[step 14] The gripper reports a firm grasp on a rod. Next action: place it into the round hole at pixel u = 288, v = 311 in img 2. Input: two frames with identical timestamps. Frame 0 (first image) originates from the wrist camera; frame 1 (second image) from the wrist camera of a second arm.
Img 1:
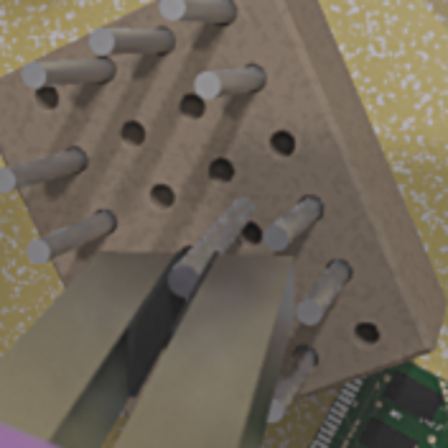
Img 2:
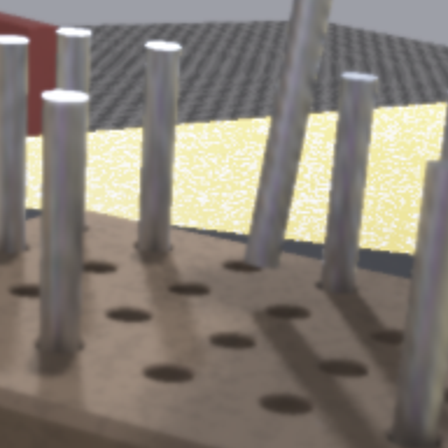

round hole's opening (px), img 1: (249, 234)
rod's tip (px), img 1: (243, 208)
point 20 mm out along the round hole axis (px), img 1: (218, 257)
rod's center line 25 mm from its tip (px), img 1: (220, 236)
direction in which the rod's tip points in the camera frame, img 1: [0.02, -0.19, 0.98]
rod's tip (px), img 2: (261, 263)
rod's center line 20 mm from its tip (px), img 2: (292, 102)
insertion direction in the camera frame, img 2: [-0.08, 0.91, 0.42]
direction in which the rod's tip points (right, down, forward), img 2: [-0.19, 0.92, 0.33]
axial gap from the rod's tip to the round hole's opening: 4 mm
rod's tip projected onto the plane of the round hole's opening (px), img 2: (258, 297)
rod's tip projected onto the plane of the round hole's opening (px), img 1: (249, 204)
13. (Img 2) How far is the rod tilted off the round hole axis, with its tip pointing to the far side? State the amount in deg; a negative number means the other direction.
-5.1
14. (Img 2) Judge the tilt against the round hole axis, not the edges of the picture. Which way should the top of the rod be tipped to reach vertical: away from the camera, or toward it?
toward
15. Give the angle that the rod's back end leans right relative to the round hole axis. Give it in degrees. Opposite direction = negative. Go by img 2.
+6.2
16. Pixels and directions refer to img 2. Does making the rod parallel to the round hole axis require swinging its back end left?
yes
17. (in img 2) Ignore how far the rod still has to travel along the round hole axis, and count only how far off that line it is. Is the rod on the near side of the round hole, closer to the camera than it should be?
No
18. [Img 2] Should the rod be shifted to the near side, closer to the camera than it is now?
Yes
